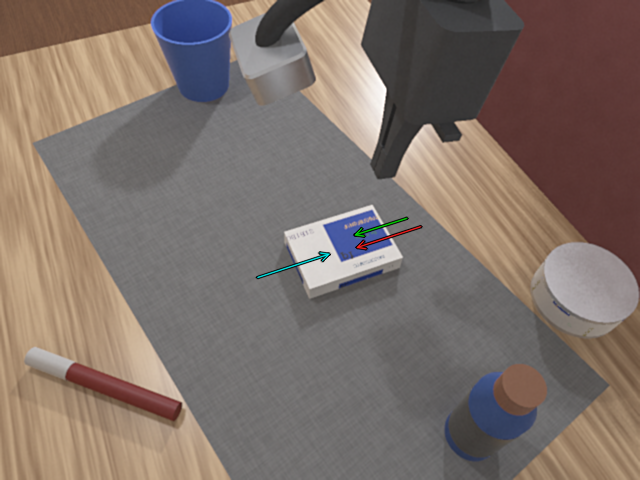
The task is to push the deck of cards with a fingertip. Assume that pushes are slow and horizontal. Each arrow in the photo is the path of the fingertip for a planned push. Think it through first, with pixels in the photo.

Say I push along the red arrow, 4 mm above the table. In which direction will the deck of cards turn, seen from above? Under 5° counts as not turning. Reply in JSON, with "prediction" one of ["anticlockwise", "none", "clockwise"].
Center of mass: (342, 249)
Path: (420, 226) to (357, 247)
The line of the push goes through the center of mass.
That leaves almost no lever to turn it.
Answer: {"prediction": "none"}
